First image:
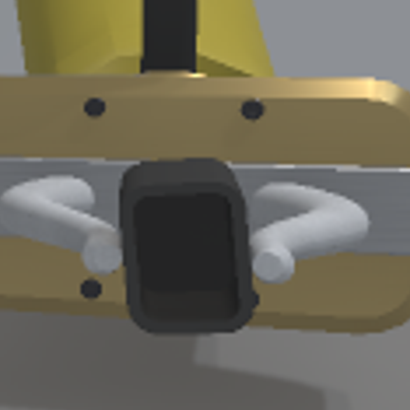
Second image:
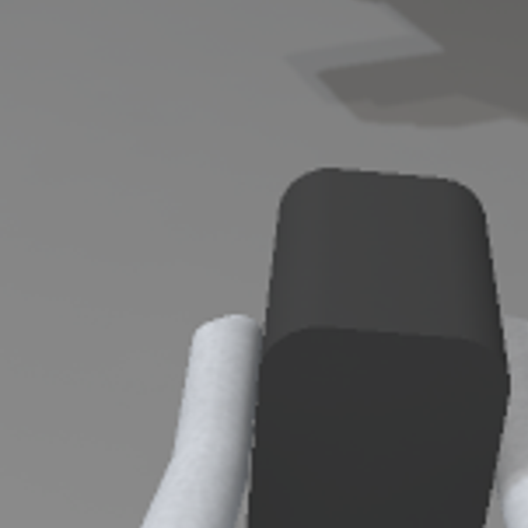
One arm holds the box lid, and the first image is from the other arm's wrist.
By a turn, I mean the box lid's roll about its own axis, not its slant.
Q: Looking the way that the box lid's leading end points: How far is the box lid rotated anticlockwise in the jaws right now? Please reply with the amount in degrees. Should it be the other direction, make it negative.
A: -6

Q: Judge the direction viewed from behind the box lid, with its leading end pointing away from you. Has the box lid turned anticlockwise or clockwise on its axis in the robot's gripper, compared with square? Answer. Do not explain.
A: Clockwise

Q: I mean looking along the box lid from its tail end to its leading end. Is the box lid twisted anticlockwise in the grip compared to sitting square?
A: No

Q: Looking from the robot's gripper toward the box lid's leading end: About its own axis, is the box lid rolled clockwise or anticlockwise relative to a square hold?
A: Clockwise
